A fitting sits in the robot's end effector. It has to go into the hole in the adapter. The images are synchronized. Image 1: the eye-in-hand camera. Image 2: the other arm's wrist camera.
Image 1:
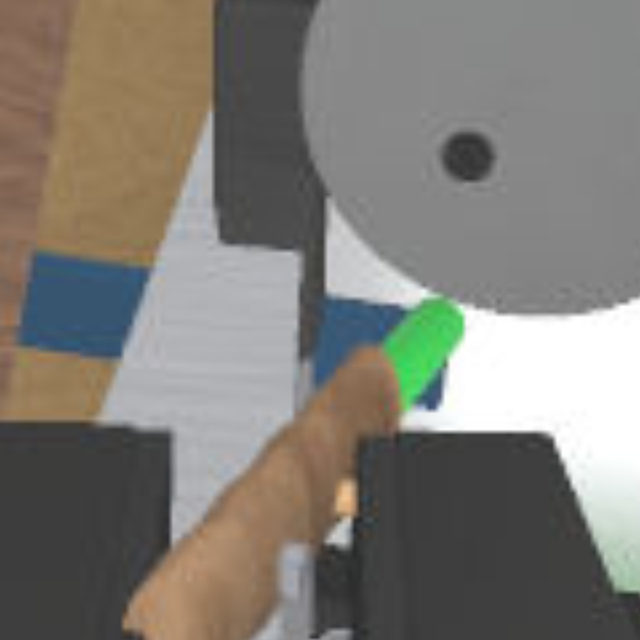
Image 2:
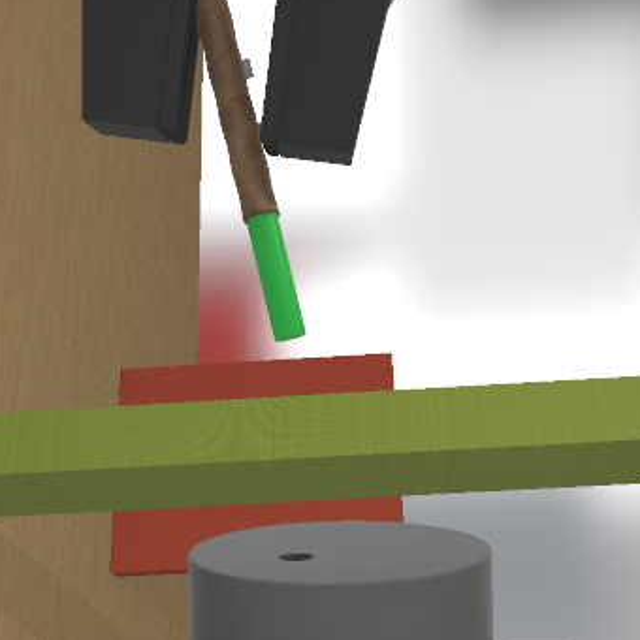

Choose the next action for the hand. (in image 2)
Swing the fitting's tail end 12.2° right and 4.5° toward the camera, pivoting on its tip. Shift the fitting 1.7 mm away from the camera. Then guide it straight in.
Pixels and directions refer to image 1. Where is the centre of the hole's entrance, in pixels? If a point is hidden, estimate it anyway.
(467, 157)
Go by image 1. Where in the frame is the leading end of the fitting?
(438, 323)
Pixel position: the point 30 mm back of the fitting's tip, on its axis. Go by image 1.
(264, 534)
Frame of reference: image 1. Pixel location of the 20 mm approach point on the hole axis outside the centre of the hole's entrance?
(447, 260)
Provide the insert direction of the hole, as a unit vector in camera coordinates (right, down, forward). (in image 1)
[0.05, -0.29, 0.95]
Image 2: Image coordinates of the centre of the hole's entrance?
(296, 557)
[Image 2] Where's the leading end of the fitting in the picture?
(290, 338)
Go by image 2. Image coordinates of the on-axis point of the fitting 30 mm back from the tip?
(231, 92)
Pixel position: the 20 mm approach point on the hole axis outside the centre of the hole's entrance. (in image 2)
(292, 389)
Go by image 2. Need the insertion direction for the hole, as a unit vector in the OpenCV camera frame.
[0.02, 1.00, 0.02]
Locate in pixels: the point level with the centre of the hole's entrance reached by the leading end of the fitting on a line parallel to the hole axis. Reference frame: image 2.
(295, 560)
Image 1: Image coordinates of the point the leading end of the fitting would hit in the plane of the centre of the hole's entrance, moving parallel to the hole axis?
(465, 177)
